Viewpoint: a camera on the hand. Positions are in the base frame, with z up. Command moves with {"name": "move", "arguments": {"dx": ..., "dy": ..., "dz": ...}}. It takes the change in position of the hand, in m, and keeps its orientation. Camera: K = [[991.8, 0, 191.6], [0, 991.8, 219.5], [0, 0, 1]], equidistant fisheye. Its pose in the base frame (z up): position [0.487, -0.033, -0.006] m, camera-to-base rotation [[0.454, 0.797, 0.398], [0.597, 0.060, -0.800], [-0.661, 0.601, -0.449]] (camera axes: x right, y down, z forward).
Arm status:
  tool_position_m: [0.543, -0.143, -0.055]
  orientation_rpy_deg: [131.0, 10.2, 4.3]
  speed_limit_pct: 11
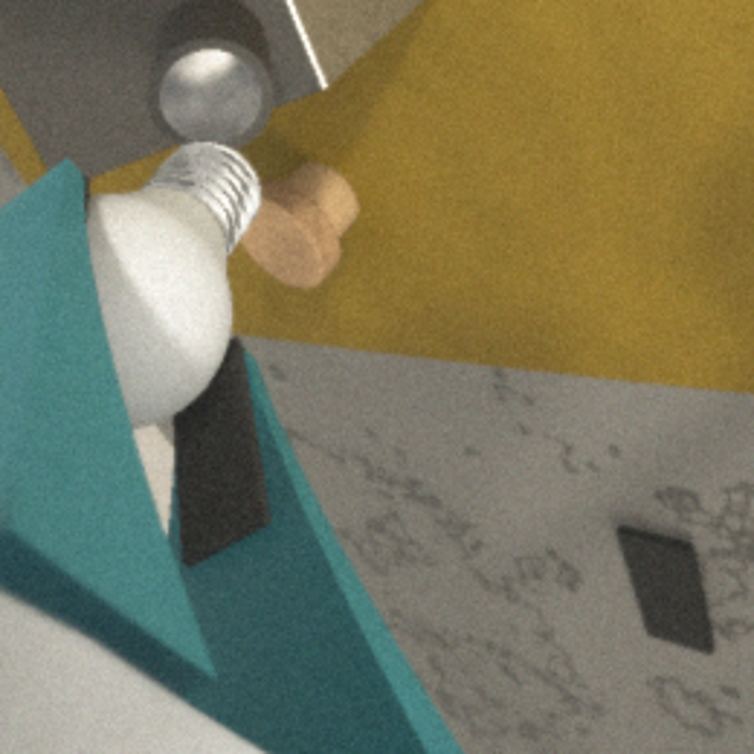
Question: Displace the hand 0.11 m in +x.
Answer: {"name": "move", "arguments": {"dx": 0.110, "dy": 0.000, "dz": 0.000}}
